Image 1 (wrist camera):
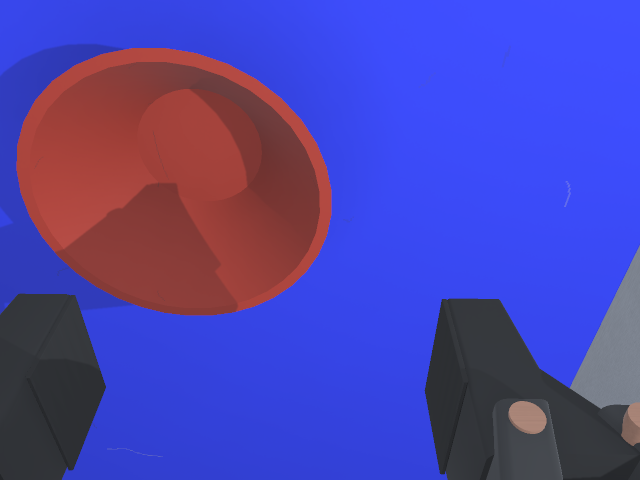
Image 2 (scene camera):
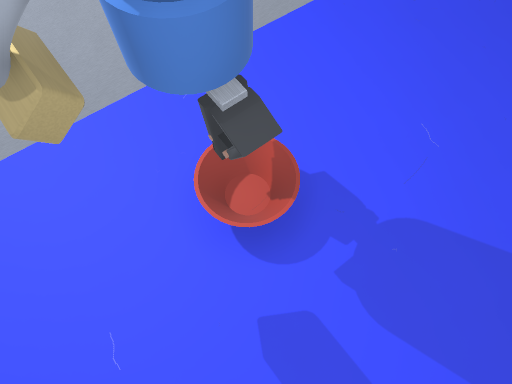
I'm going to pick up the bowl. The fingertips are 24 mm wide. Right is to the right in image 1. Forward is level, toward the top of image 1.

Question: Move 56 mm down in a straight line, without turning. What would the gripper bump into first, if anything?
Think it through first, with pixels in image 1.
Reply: Path of the gripper's tip: [262, 345] to [281, 186]
Height above the table: 108 mm to 52 mm
Nothing is in the way.
Answer: Nothing
